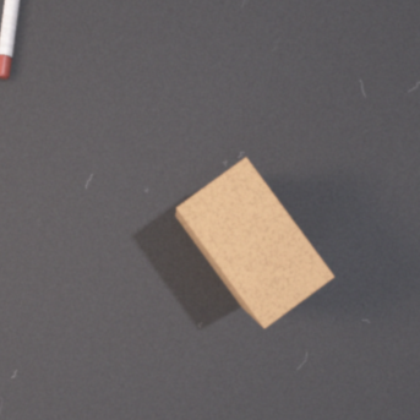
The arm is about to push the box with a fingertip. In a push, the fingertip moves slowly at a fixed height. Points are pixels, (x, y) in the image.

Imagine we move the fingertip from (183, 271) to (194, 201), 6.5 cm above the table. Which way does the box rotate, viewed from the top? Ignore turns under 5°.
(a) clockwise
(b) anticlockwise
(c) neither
a

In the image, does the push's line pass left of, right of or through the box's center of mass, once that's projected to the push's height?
Left of it

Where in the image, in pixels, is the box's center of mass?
(243, 242)

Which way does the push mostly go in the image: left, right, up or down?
up
